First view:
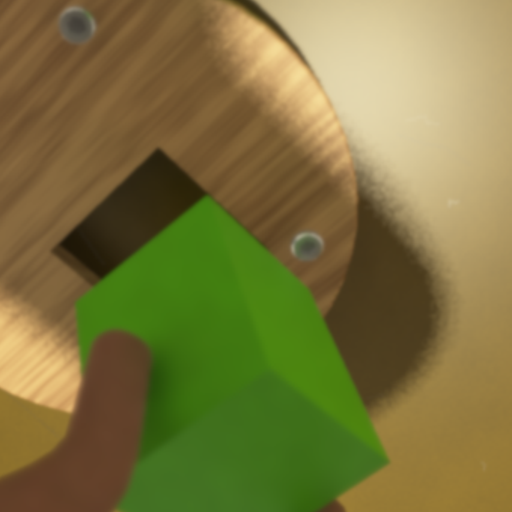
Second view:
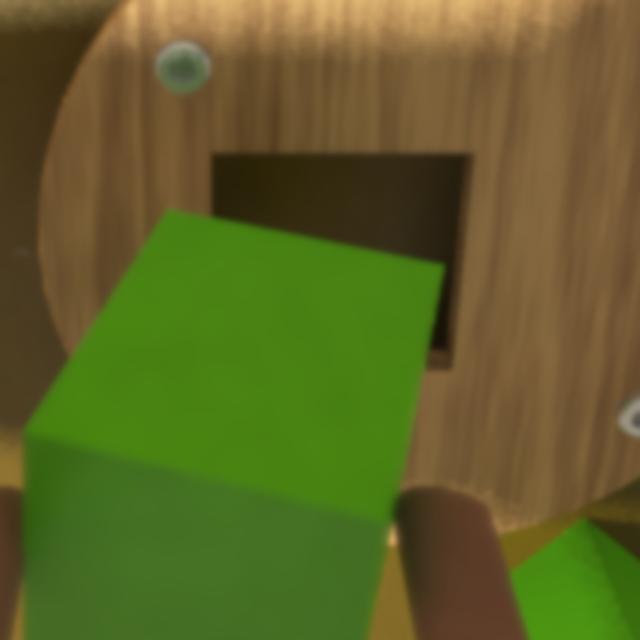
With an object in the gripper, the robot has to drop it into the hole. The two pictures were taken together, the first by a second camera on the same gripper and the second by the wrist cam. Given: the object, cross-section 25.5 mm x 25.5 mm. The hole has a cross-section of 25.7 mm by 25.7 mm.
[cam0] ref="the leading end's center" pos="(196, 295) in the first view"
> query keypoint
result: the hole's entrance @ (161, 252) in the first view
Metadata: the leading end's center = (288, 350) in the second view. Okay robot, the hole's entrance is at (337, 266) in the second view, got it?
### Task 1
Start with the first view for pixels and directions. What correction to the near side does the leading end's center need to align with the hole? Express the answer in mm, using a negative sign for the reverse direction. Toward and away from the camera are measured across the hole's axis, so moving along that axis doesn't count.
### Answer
1

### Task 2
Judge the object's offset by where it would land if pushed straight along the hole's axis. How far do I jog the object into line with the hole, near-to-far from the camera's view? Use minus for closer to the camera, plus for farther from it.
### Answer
-1 mm

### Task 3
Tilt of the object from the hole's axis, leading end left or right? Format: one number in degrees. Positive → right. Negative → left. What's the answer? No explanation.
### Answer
-13.2

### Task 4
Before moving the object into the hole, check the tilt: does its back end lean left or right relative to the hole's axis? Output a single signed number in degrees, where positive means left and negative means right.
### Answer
-13.2

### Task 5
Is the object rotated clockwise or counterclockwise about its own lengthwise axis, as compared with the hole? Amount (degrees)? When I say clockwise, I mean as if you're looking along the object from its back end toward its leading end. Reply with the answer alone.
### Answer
4.6 degrees clockwise

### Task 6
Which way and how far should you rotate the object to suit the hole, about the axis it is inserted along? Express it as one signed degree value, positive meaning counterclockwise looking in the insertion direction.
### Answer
+4.6°

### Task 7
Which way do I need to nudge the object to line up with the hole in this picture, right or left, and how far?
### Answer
Left, 6 mm

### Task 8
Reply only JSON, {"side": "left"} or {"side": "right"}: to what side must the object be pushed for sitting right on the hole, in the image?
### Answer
{"side": "left"}

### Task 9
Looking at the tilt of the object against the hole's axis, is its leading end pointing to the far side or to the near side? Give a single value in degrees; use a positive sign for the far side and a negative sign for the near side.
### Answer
-8.7

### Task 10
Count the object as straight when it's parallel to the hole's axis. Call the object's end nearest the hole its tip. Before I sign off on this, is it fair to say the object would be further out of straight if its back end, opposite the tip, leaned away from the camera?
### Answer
Yes

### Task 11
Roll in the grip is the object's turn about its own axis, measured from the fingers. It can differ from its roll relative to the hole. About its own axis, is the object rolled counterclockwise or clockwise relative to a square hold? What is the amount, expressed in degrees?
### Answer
4.4 degrees clockwise

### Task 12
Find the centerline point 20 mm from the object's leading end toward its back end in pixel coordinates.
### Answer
(224, 394)

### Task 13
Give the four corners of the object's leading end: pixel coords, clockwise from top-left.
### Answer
(75, 302), (207, 194), (308, 289), (186, 379)

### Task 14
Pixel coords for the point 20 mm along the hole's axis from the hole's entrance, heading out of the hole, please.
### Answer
(150, 318)

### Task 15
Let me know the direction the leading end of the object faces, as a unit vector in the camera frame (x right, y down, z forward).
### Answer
[-0.21, -0.57, 0.79]

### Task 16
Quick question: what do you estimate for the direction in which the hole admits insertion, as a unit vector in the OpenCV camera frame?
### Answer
[0.00, -0.43, 0.90]

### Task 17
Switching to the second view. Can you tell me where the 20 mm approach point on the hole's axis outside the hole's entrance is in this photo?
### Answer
(358, 381)

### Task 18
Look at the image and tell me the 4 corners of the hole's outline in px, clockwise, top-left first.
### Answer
(211, 152), (475, 152), (452, 371), (211, 371)

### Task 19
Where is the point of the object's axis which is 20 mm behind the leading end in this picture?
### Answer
(234, 488)

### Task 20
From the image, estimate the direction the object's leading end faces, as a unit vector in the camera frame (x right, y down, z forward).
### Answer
[0.27, -0.44, 0.85]

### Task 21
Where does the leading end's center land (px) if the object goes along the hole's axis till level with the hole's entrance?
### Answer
(282, 292)

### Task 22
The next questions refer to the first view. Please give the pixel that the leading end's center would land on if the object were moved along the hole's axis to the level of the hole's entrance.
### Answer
(198, 262)

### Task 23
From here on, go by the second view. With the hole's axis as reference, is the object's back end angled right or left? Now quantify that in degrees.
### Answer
15.7 degrees left

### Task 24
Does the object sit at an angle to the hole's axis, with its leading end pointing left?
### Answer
No

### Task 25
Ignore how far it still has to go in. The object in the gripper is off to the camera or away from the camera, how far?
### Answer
Away from the camera, 2 mm.

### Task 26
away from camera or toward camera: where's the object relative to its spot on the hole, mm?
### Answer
away from camera, 2 mm
